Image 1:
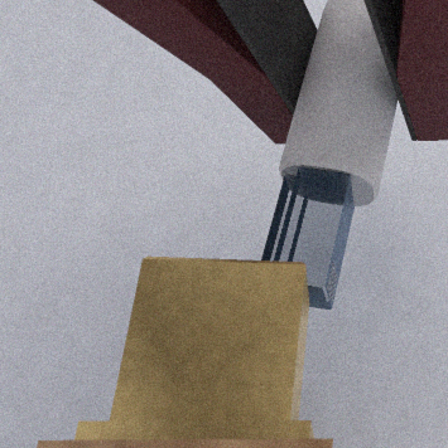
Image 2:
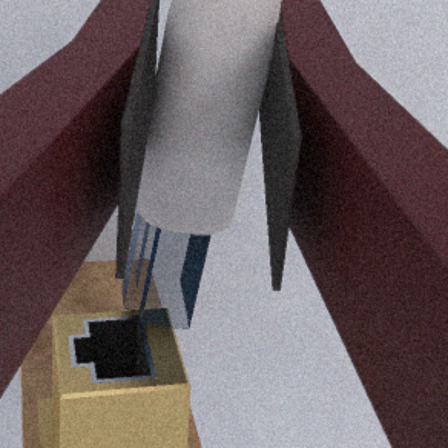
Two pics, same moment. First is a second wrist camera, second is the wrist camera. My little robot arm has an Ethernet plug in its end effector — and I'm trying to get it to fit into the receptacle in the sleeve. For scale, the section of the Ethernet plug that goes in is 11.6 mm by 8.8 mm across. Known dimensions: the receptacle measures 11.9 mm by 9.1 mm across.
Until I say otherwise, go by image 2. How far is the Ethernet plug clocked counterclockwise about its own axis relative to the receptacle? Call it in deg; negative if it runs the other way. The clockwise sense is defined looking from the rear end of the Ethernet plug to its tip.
-4
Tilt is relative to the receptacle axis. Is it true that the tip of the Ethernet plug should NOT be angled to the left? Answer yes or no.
yes
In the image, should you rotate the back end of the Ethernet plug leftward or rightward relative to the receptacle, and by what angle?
Leftward, 8°
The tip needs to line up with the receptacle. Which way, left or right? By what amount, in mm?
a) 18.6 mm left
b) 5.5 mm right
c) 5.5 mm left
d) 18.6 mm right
c
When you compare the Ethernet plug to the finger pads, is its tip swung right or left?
Left
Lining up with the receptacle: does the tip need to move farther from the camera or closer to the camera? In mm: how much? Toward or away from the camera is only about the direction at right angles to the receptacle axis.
9.4 mm closer
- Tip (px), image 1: (301, 295)
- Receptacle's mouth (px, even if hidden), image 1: (235, 280)
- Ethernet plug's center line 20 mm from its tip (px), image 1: (336, 153)
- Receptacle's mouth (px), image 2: (118, 347)
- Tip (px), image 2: (161, 303)
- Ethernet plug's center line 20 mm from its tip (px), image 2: (188, 176)
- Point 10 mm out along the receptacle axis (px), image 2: (120, 282)
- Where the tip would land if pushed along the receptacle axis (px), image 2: (160, 306)
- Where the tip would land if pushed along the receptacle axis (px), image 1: (301, 300)
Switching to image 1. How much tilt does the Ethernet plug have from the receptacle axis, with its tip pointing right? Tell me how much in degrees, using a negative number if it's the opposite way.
-8
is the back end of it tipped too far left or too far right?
right
